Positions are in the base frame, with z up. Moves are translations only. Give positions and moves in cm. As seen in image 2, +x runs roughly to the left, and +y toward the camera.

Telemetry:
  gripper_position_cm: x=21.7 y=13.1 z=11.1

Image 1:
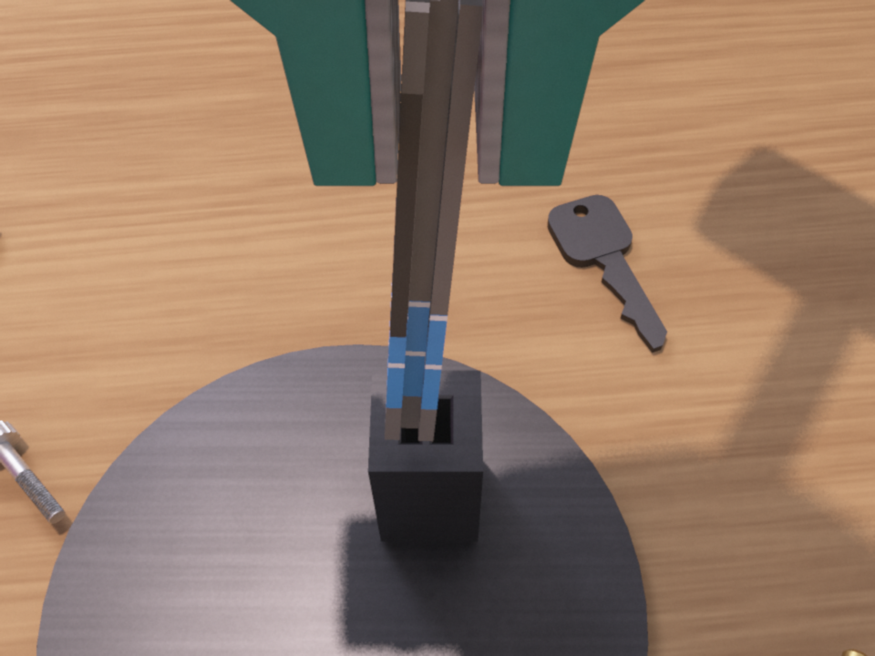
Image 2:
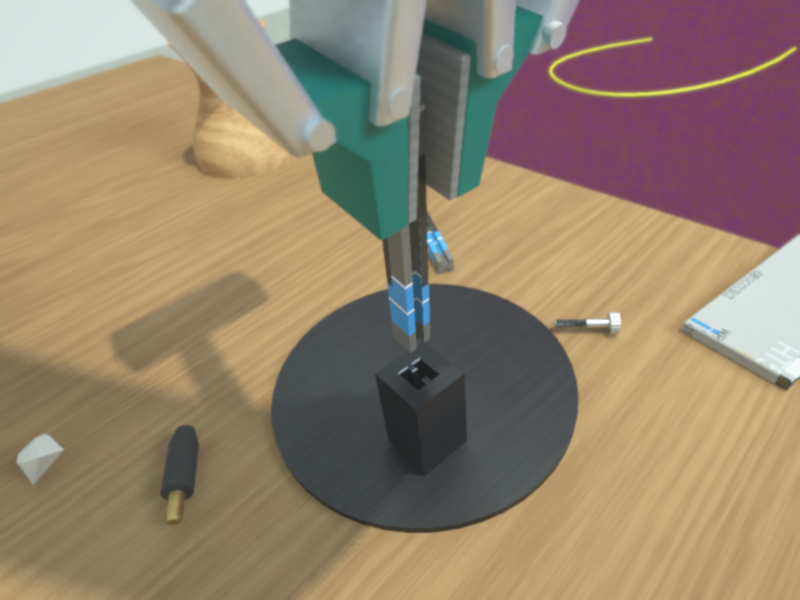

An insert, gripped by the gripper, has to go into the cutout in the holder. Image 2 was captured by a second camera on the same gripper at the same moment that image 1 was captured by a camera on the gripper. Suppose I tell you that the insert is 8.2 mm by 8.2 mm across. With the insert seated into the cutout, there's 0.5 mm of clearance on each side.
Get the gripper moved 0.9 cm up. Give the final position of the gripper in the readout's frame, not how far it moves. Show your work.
Now at x=21.7 y=13.1 z=11.1
Move by x=0.0 y=0.0 z=0.9
x: 21.7 + 0.0 = 21.7
y: 13.1 + 0.0 = 13.1
z: 11.1 + 0.9 = 12.0
Answer: x=21.7 y=13.1 z=12.0
